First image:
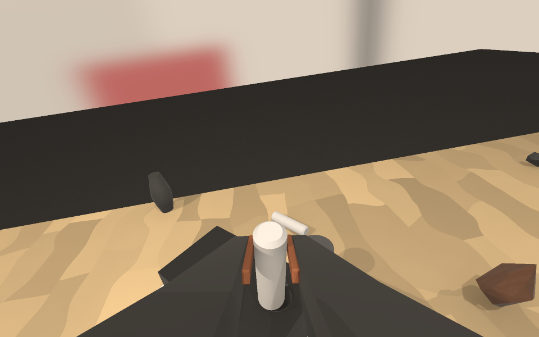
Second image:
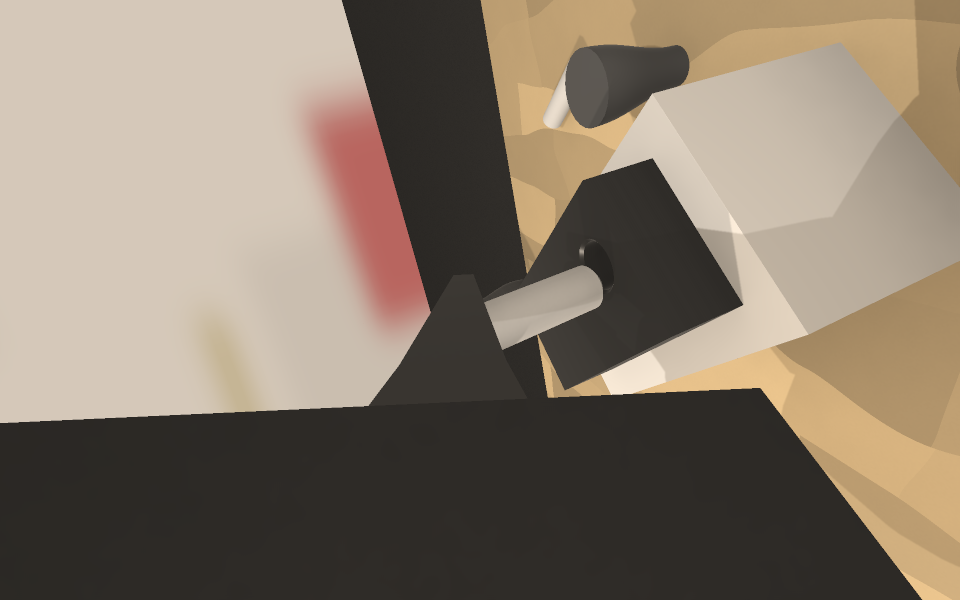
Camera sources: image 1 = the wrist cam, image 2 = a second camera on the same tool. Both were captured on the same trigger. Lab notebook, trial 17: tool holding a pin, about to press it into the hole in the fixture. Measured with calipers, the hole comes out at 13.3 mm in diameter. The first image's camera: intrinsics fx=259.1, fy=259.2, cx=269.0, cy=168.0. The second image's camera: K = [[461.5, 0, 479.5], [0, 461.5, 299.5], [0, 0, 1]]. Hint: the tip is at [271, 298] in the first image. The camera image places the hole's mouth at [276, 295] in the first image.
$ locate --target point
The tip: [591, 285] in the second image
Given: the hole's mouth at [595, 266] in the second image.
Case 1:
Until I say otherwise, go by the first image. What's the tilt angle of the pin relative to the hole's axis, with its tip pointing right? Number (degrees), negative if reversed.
-5

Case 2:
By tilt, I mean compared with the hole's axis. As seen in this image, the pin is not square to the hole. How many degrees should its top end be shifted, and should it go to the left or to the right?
5 degrees, to the left

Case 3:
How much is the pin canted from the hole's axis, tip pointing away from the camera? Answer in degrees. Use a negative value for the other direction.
10

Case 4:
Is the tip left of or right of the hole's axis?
Left

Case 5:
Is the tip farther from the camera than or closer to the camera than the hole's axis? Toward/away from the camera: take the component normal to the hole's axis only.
Closer

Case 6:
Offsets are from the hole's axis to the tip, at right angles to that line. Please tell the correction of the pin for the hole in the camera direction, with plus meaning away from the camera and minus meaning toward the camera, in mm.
+3.6 mm

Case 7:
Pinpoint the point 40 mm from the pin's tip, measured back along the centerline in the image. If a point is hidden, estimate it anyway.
[270, 239]

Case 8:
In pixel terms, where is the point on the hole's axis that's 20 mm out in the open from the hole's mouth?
[271, 264]

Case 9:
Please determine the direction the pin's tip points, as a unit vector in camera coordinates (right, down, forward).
[0.01, 0.79, 0.61]

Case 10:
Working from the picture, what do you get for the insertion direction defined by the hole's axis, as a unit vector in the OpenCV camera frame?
[0.12, 0.87, 0.48]

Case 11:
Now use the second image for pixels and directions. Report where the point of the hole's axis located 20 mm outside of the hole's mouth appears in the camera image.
[527, 292]

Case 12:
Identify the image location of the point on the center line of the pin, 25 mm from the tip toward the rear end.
[509, 319]

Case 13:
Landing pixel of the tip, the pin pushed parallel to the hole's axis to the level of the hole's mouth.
[604, 280]

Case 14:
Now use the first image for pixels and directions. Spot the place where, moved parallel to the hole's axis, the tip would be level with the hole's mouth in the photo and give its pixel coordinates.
[272, 304]

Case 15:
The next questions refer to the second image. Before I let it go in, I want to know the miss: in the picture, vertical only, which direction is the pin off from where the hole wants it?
Down
